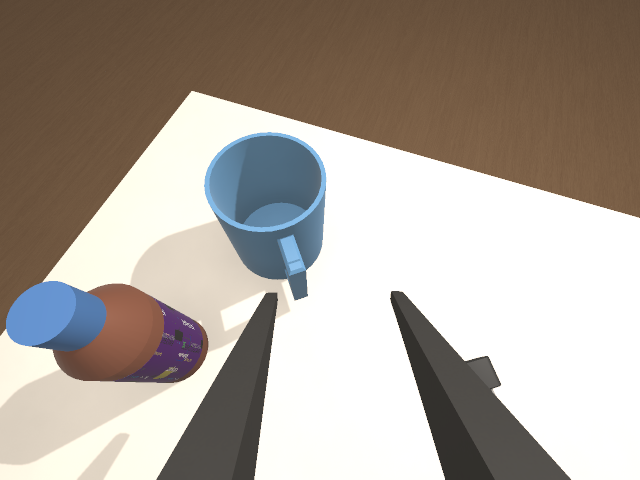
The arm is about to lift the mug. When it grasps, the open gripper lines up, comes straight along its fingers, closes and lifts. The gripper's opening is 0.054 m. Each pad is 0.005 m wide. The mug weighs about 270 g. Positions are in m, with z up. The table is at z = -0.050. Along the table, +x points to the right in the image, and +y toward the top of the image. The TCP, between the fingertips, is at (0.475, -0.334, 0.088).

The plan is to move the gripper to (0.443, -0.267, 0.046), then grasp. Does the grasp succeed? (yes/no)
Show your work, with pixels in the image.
Open fingertips: (243, 216) and (321, 215)
Their height above the table: 0.096 m
Way in: a finger hits the mug at (240, 223).
Answer: no
